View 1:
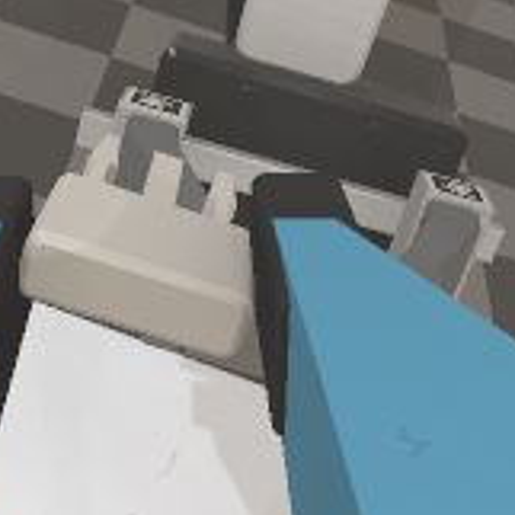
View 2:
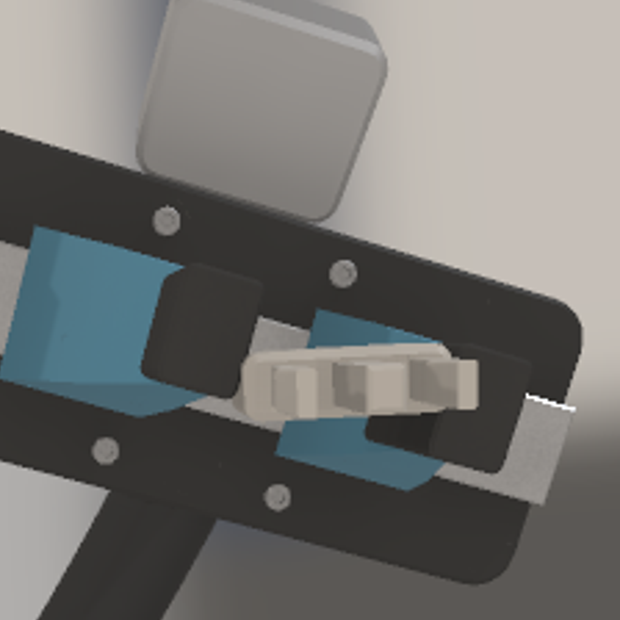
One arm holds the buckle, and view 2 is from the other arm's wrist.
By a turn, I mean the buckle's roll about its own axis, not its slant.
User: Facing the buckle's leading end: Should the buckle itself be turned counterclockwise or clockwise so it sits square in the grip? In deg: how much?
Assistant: clockwise, 18.4°
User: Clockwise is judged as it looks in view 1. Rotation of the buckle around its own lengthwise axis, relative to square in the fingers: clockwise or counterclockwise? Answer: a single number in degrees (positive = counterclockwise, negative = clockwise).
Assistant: -18.4
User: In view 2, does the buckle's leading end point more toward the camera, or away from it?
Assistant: toward
